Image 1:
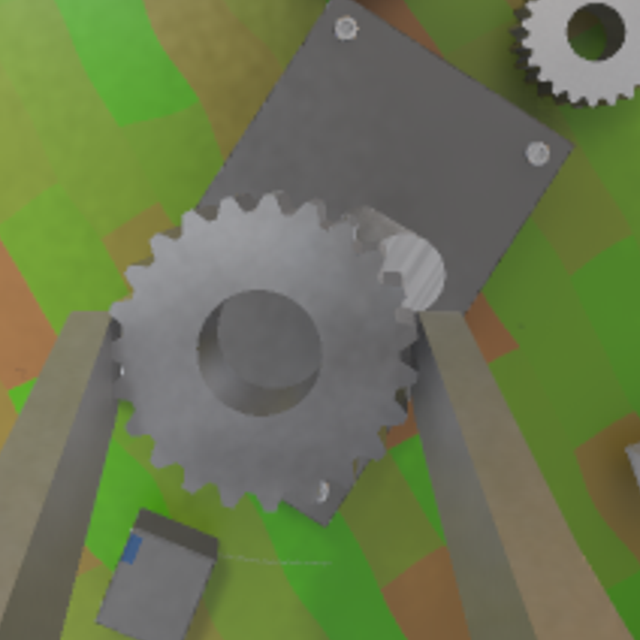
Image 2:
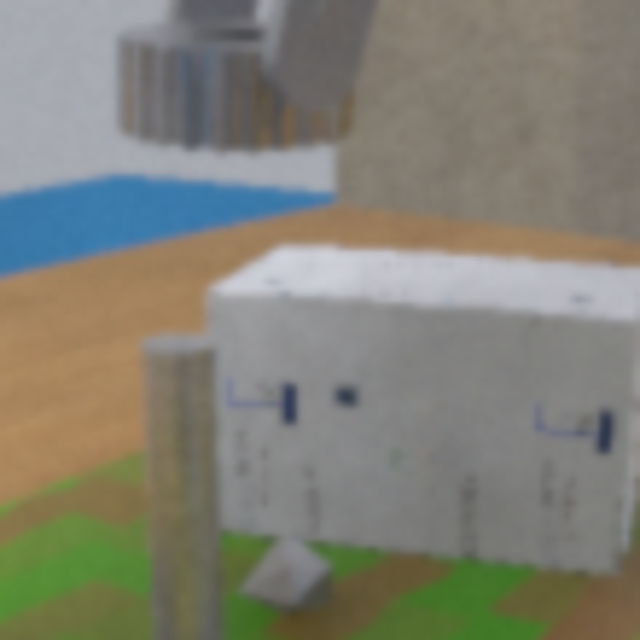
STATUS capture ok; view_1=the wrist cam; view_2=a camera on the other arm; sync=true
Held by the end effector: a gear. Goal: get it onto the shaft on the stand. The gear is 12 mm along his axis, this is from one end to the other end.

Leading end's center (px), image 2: (236, 127)
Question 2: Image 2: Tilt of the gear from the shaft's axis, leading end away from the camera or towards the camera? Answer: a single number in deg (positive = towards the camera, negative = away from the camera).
-7
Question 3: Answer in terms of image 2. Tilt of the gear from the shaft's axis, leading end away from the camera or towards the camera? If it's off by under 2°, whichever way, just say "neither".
Away
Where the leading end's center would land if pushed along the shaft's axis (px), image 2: (241, 369)
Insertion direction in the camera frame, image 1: [0.00, -0.01, 1.00]
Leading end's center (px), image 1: (273, 331)
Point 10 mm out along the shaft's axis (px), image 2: (176, 272)
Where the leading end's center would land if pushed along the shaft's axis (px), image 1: (271, 289)
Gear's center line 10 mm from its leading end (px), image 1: (261, 349)
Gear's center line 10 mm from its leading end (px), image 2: (237, 48)
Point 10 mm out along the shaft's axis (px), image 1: (414, 284)
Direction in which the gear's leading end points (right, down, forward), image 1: [0.12, 0.01, 0.99]
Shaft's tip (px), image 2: (178, 342)
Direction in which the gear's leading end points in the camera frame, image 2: [-0.01, 0.88, 0.47]
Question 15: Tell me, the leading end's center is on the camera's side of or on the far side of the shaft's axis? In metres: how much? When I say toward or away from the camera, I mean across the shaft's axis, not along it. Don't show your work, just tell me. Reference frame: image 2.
Camera's side, 0.0153 m
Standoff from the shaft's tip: 0.0313 m
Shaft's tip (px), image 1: (404, 274)
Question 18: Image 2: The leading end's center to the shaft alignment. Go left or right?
Left
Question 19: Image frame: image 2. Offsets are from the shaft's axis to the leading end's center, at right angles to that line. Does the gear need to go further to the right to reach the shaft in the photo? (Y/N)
N
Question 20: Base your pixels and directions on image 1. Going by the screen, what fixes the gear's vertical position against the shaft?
Bring it higher
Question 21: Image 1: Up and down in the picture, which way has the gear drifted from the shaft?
Down
